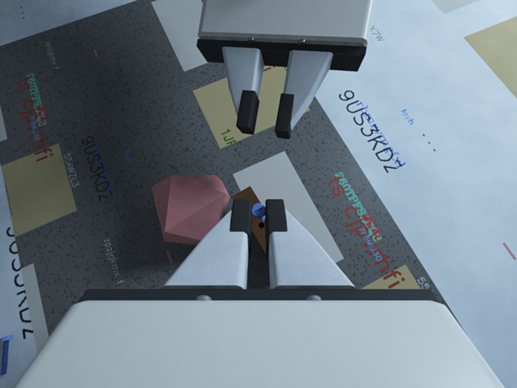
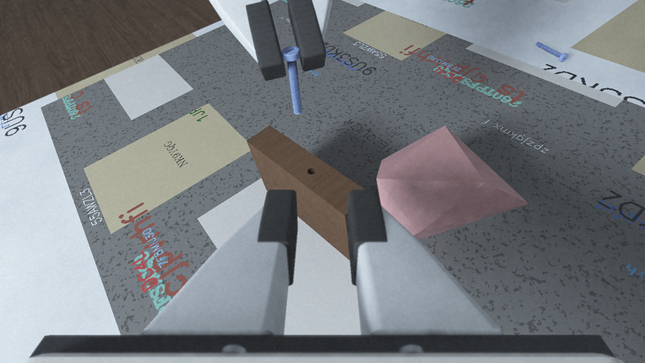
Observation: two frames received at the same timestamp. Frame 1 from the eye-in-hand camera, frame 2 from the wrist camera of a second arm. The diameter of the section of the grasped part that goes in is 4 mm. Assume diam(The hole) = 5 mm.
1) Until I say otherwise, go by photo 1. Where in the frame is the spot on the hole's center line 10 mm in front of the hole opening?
[261, 223]
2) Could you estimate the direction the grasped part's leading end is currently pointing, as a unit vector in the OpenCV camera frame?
[0.09, 0.25, 0.97]
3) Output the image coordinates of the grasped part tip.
[262, 218]
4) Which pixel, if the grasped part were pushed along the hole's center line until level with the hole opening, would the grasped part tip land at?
[261, 225]
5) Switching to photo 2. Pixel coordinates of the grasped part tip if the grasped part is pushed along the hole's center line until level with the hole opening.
[311, 170]
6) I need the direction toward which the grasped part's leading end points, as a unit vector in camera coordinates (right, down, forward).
[0.05, 0.67, 0.74]
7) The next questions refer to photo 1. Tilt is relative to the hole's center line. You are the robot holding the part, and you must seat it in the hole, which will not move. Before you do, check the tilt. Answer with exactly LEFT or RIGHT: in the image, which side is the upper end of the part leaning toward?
LEFT
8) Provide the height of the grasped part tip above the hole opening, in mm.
40.5 mm
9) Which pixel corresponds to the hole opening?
[261, 225]
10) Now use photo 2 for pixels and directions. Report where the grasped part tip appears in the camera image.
[298, 112]
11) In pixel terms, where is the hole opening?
[311, 170]
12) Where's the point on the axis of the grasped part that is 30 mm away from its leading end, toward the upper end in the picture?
[290, 50]
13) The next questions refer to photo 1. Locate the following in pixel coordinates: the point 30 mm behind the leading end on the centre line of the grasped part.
[258, 210]
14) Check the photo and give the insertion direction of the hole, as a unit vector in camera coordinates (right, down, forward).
[0.00, 0.25, 0.97]
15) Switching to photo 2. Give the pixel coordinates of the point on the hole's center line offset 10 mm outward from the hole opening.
[308, 158]
